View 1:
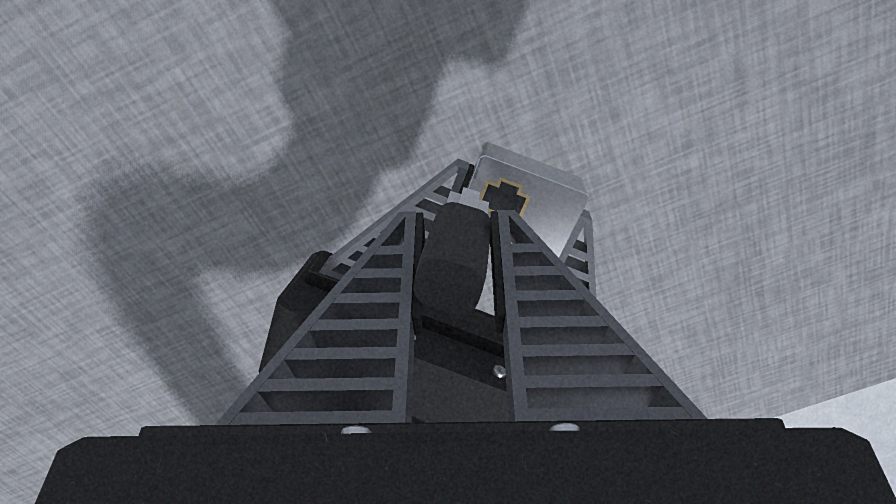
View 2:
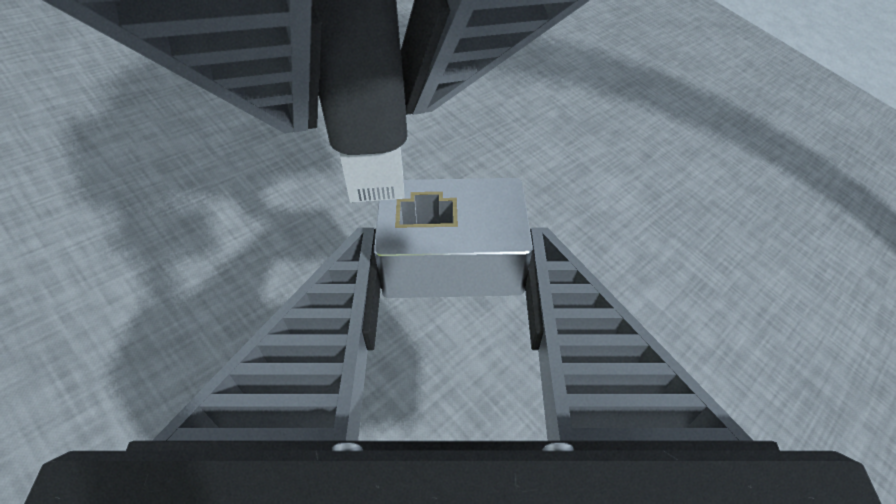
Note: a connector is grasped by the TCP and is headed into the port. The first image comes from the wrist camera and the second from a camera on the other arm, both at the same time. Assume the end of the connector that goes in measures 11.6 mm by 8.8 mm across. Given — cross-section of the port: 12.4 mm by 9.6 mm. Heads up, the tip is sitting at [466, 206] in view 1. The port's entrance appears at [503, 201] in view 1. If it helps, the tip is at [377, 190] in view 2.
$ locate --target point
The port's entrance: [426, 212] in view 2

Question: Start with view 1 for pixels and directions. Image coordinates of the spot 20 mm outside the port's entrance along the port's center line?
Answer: [501, 226]
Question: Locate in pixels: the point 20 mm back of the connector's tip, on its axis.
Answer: [460, 233]
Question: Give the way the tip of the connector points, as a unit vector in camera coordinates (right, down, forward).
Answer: [0.10, -0.44, 0.89]
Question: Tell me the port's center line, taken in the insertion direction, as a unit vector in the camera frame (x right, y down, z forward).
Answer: [0.10, -0.44, 0.89]
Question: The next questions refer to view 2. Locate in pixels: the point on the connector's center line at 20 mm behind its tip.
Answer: [365, 113]
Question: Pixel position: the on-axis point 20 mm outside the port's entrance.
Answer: [422, 144]
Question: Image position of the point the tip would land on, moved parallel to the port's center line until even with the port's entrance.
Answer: [381, 219]
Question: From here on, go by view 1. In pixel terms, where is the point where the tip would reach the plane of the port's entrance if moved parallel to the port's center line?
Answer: [469, 196]
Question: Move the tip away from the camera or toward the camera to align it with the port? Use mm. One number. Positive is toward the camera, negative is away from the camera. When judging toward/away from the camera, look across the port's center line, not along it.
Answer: 0
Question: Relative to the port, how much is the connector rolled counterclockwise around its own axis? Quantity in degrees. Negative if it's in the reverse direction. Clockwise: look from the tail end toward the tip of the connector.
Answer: 4
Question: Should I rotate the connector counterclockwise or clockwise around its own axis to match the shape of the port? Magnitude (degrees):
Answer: 4 degrees clockwise
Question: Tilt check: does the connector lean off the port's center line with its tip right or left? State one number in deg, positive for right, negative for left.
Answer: 0
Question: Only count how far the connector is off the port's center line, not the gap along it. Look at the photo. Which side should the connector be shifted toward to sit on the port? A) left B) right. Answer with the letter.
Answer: B
